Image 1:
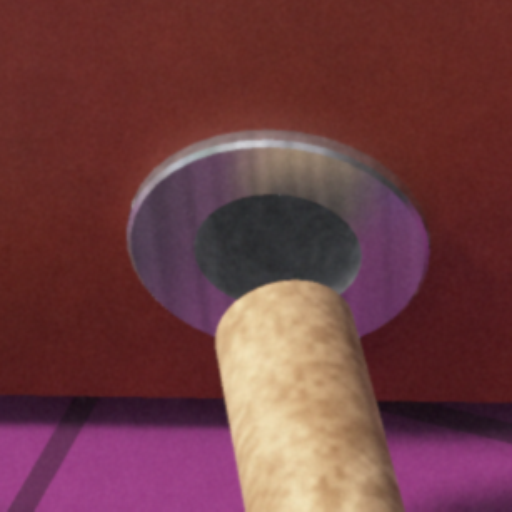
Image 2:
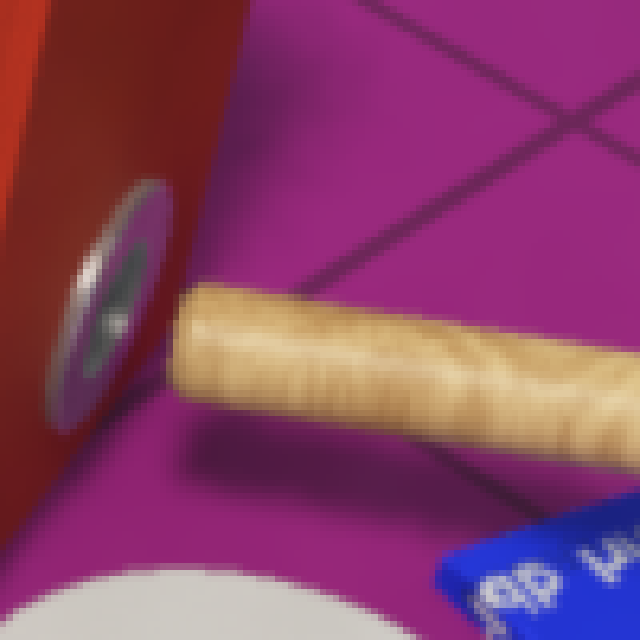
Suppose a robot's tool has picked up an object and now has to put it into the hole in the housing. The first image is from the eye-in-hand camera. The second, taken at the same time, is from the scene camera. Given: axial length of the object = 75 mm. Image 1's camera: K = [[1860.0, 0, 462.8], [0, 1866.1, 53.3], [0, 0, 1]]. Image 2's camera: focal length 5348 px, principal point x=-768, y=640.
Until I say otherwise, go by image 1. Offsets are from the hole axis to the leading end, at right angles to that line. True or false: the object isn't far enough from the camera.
False
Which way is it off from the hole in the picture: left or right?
Right
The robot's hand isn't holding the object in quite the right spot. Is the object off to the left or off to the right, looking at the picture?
It's off to the right.
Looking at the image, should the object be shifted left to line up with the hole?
Yes
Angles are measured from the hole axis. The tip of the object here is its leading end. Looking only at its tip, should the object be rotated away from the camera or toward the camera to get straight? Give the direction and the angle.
Toward the camera, 7°
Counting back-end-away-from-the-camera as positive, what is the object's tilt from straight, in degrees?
-7 degrees
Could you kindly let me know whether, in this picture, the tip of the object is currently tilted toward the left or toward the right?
The tip is tilted toward the left.
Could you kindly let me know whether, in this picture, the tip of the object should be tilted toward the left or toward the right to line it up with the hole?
The tip should be tilted toward the right.
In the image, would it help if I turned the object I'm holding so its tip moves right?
Yes
